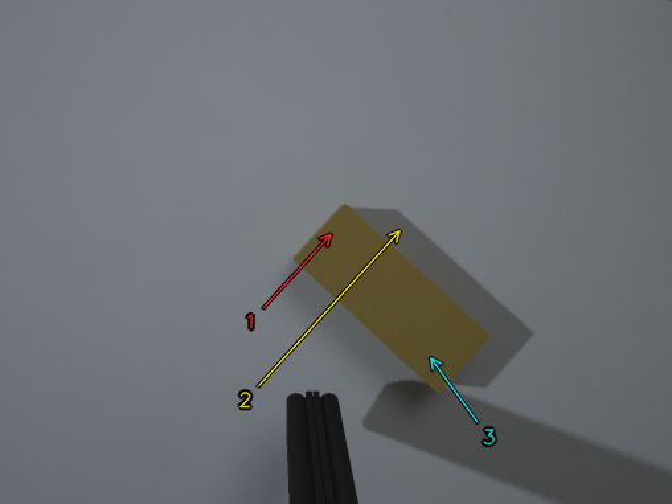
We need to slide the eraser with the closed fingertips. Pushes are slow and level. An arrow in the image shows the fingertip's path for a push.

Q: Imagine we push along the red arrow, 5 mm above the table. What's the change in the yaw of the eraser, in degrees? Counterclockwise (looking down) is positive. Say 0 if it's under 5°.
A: -31
